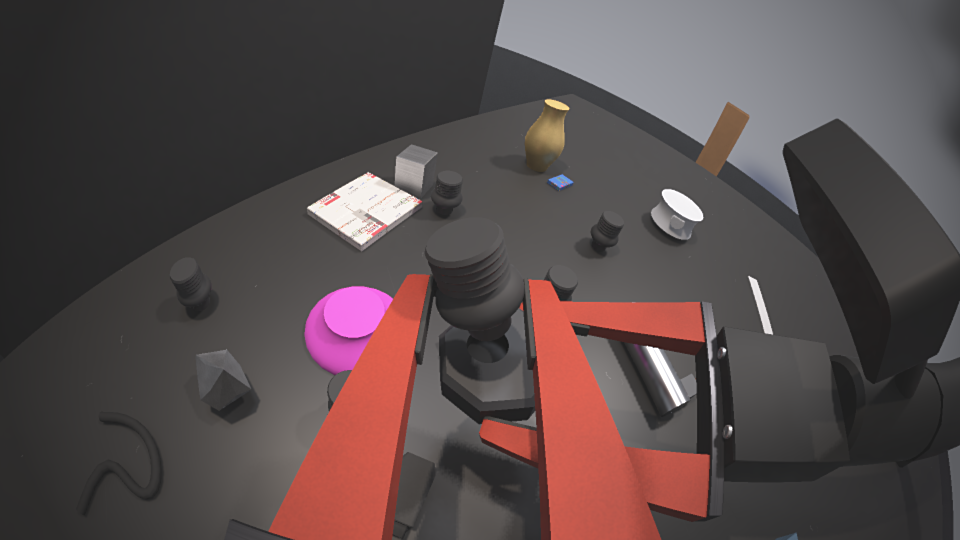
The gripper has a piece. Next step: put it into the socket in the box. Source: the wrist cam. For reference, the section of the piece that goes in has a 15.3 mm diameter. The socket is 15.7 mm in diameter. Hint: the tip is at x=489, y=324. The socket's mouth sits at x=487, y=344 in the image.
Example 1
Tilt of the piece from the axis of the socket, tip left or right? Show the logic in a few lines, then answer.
Tip at x=489, y=324
30 mm back along its center line: x=467, y=255
If it were straight, that would be at x=496, y=262
The difference has a component of 30.0 px left
At about 3.54 px/mm, that's 30.0 / 3.54 = 8.5 mm
Its tail end leans asin(8.5 / 30) = 16° that way, so its tip points right
Answer: right

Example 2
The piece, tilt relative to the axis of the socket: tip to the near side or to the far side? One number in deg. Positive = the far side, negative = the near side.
-6
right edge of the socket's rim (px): x=508, y=346
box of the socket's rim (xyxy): [466, 327, 508, 363]
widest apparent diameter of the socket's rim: 42 px
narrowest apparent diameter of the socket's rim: 35 px
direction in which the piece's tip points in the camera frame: [0.23, 0.76, 0.61]
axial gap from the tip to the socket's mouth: 12.7 mm
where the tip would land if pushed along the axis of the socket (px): x=487, y=344
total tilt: 17 degrees
